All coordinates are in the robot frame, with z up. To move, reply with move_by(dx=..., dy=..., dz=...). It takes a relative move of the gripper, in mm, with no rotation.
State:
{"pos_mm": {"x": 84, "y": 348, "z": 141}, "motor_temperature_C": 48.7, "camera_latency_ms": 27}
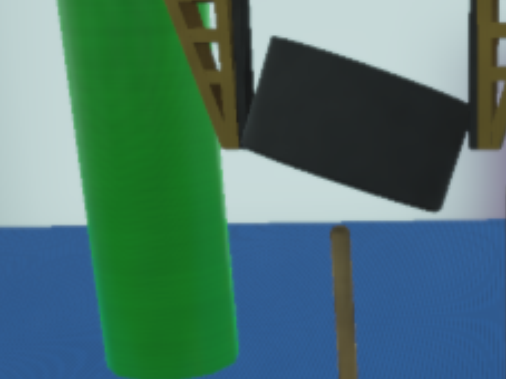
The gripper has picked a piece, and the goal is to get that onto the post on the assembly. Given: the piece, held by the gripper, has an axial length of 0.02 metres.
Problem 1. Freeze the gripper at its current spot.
move_by(dx=0, dy=0, dz=0)
